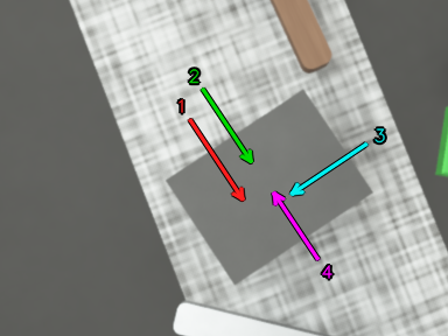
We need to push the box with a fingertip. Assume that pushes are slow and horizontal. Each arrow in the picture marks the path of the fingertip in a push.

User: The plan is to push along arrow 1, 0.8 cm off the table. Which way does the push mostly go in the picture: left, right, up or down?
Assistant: down

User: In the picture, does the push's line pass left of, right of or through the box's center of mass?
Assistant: Left of it

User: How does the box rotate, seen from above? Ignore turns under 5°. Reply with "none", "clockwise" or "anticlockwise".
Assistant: anticlockwise
